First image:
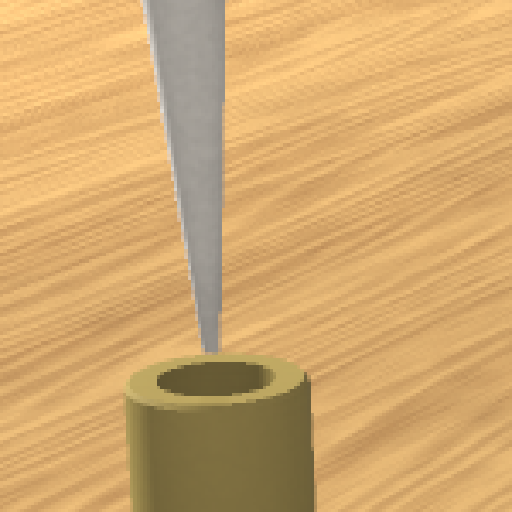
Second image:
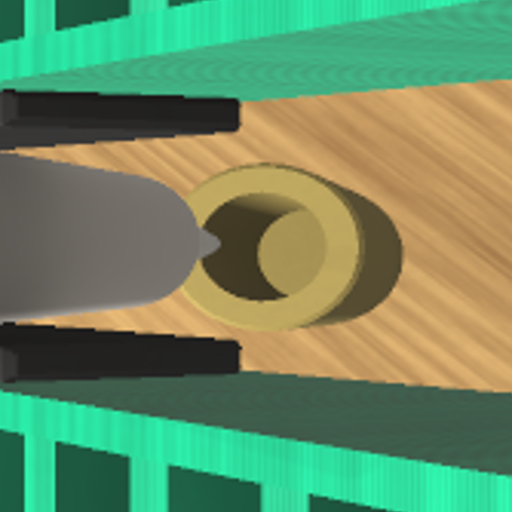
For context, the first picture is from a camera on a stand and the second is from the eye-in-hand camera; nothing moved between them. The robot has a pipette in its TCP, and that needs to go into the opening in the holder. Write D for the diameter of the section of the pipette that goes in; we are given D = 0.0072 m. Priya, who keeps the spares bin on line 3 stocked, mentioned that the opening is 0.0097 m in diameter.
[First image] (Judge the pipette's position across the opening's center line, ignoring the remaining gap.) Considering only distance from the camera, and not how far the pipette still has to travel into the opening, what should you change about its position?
Move it closer to the camera
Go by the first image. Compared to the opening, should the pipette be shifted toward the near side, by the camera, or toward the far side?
Toward the near side, 4 mm.
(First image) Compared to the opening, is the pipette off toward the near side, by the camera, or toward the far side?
Toward the far side, 4 mm.
